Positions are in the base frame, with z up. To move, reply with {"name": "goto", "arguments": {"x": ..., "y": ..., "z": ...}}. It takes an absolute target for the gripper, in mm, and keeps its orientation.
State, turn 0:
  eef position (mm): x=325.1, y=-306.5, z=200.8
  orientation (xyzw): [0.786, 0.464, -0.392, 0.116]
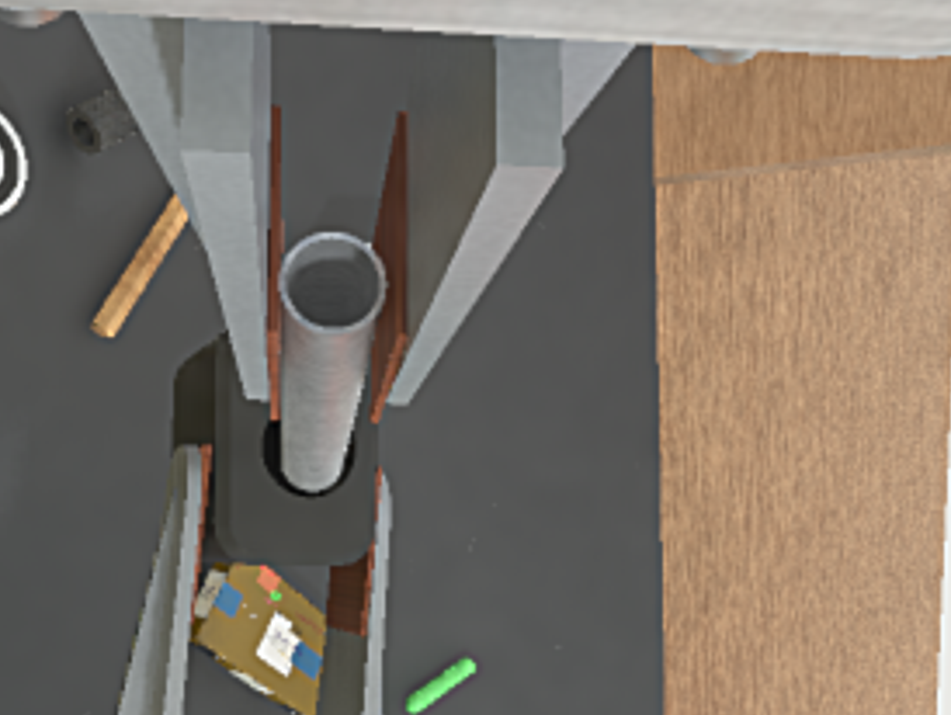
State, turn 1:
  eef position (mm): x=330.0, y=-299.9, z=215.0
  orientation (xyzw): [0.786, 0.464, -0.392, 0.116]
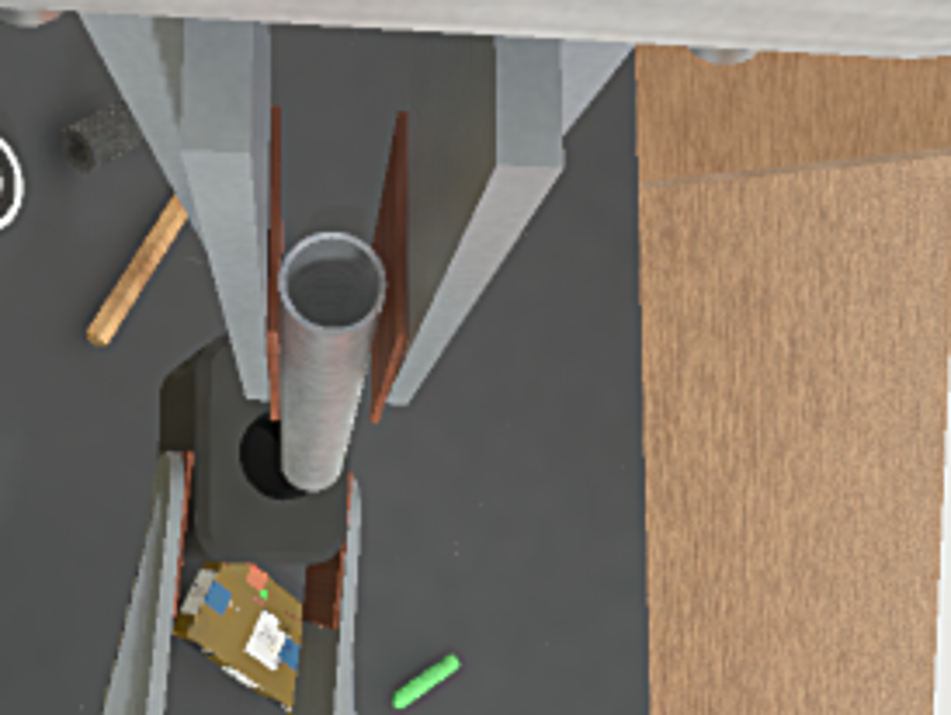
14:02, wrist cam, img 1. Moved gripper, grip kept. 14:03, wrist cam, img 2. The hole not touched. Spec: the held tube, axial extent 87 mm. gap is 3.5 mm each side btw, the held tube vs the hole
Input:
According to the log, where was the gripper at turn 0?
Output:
x=325.1, y=-306.5, z=200.8
